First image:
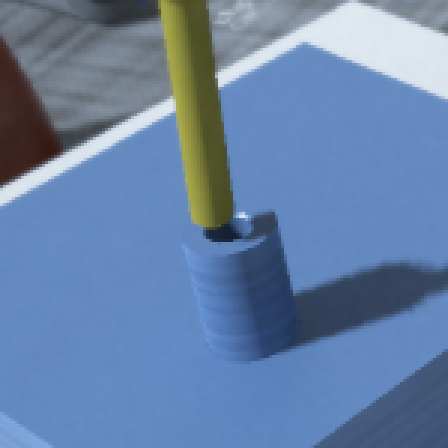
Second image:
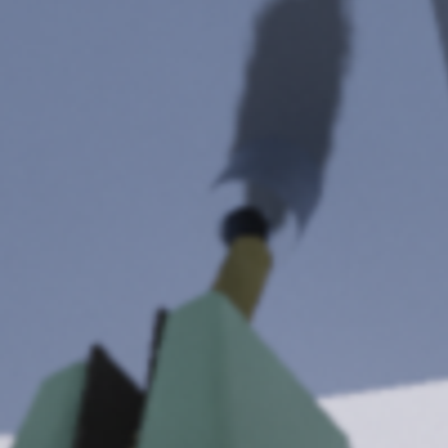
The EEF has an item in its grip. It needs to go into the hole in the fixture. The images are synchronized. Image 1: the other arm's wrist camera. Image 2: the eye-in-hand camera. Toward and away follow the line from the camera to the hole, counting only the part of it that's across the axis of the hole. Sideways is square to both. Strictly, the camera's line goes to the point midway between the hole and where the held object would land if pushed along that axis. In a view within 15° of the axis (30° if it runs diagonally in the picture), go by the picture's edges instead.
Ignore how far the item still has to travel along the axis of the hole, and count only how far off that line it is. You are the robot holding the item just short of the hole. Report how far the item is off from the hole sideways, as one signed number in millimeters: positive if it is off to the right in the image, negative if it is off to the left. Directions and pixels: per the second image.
+2 mm
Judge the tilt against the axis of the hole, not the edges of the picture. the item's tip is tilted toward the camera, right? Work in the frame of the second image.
no
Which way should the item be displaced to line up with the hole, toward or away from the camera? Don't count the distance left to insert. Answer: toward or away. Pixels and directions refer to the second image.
toward
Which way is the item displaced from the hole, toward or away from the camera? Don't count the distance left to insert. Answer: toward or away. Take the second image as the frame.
away
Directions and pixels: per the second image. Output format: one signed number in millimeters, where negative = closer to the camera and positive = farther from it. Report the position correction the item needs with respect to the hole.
-1
